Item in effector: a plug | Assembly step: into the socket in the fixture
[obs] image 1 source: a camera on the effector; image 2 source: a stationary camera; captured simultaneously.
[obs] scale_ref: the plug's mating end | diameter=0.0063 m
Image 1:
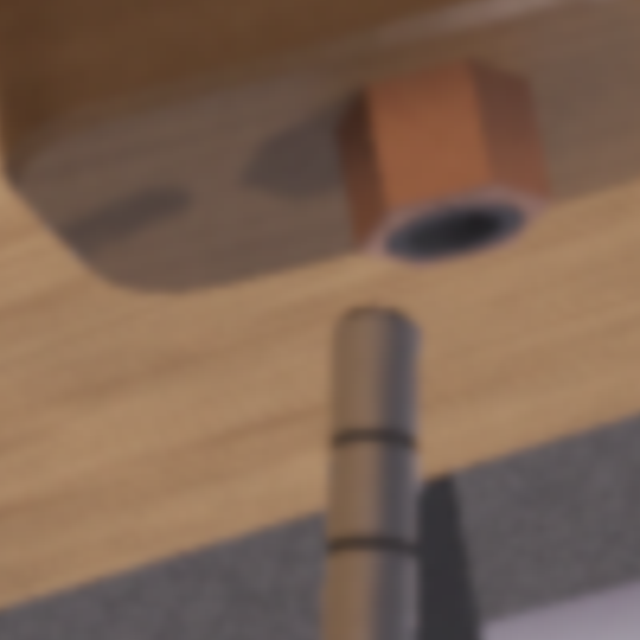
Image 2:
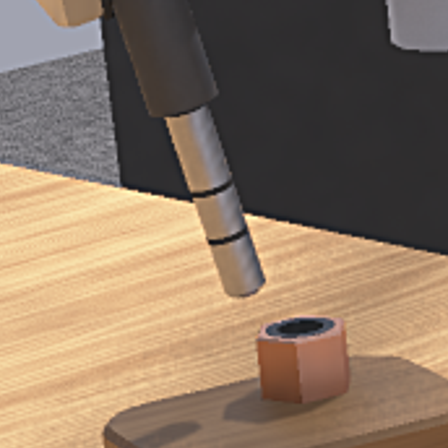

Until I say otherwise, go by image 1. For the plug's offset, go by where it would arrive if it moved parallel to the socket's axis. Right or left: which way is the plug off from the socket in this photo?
It's off to the left.
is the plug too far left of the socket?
yes
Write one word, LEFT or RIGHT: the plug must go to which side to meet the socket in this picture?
RIGHT
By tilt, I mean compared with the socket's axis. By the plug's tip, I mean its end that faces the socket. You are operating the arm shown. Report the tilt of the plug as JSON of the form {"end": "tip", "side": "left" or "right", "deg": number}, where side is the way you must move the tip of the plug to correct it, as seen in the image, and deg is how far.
{"end": "tip", "side": "left", "deg": 12}
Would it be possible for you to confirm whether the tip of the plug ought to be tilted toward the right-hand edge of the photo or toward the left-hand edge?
It ought to be tilted toward the left-hand edge.
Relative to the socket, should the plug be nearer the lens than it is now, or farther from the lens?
Farther
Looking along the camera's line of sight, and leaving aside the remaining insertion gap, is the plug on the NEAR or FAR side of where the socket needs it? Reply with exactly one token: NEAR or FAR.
NEAR
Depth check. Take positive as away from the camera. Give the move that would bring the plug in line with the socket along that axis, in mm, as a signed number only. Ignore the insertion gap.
+3.1
